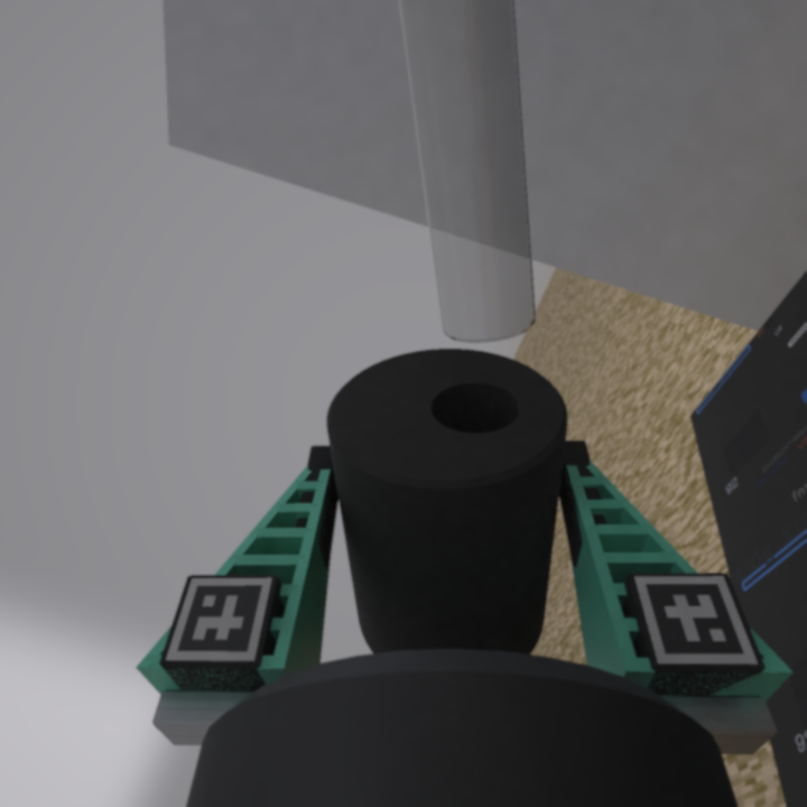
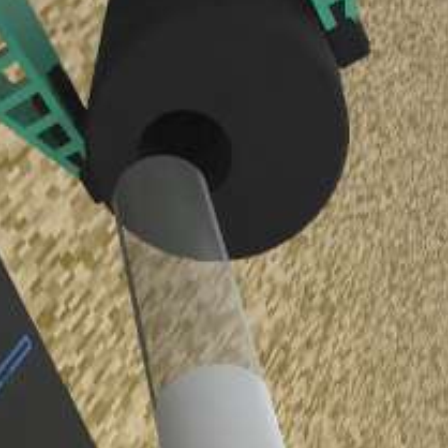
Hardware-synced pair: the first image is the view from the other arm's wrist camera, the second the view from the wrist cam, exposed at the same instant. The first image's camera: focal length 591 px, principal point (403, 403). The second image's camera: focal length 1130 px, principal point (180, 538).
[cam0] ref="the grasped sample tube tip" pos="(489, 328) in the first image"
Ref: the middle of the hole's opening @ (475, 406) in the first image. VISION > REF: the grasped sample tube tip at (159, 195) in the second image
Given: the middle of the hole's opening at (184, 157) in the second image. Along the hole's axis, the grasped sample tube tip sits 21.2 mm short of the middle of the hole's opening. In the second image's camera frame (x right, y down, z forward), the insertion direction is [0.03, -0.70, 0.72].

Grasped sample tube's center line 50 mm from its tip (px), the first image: (459, 28)
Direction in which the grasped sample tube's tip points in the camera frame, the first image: [0.15, 0.90, 0.40]
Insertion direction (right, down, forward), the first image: [0.06, 0.83, 0.56]
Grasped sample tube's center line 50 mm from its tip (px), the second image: (203, 373)
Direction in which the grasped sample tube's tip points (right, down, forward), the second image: [-0.15, -0.75, 0.64]
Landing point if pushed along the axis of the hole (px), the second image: (163, 144)
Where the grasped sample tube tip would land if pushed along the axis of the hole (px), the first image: (486, 417)

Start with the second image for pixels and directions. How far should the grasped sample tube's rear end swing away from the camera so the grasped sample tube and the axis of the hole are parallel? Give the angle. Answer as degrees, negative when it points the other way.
-4.8

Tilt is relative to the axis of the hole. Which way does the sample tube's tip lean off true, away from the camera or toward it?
Toward

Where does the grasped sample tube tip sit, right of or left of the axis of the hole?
Left

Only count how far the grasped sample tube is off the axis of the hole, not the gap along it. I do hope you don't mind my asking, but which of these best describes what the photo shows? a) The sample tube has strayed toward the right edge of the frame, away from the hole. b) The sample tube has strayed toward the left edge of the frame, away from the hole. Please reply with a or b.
b

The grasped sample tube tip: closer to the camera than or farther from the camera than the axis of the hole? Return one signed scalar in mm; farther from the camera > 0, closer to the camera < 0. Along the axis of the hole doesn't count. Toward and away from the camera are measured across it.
-2.2

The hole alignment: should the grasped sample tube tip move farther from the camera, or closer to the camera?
Farther

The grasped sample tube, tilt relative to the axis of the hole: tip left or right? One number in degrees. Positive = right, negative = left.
-10.4

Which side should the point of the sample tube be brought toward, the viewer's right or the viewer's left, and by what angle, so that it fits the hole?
The viewer's right, 10.4°
